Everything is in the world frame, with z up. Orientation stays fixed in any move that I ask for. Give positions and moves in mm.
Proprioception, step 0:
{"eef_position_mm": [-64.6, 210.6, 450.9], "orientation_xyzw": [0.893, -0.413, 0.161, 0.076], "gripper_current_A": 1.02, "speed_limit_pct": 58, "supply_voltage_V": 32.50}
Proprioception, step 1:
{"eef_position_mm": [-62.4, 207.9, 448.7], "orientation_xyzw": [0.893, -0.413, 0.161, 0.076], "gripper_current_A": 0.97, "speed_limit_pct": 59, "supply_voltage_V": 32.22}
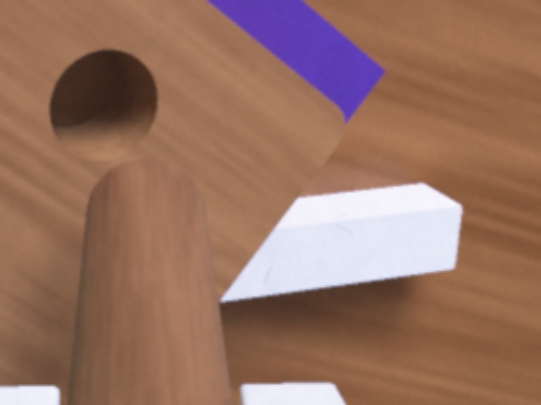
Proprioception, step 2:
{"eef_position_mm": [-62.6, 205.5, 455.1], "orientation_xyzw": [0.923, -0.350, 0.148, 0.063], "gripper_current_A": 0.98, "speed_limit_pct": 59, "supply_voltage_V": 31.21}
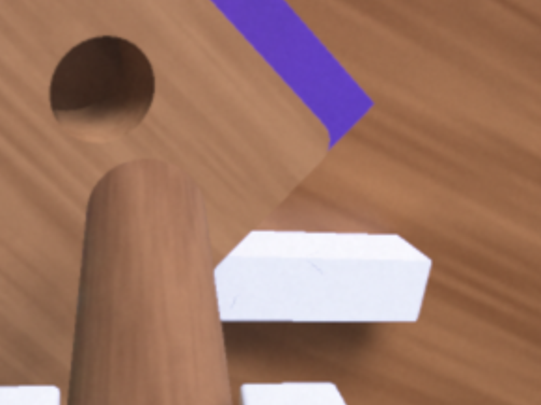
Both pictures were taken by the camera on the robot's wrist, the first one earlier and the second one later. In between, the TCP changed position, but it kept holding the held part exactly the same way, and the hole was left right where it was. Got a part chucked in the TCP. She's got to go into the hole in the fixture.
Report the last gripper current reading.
0.98 A
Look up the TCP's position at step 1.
[-62.4, 207.9, 448.7]
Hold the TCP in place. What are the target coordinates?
[-62.6, 205.5, 455.1]
